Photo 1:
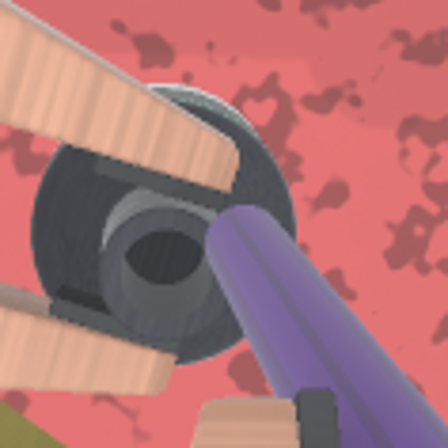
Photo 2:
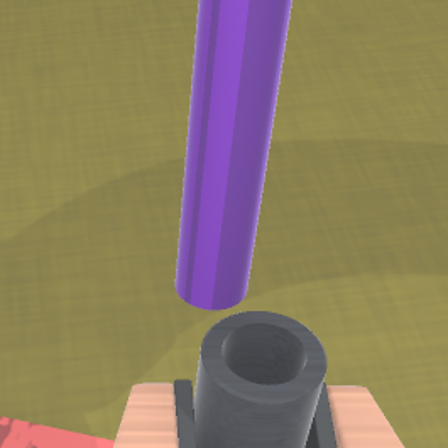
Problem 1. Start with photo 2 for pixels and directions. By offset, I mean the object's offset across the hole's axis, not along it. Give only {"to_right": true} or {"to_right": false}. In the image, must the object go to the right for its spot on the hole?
{"to_right": true}
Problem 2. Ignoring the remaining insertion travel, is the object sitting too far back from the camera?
Yes.
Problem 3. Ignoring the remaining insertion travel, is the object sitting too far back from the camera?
Yes.
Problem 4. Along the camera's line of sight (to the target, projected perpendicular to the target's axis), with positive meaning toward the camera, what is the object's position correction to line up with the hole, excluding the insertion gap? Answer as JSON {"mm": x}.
{"mm": 5.7}
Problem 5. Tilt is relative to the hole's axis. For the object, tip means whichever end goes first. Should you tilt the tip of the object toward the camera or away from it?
away
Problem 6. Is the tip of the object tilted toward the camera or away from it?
toward
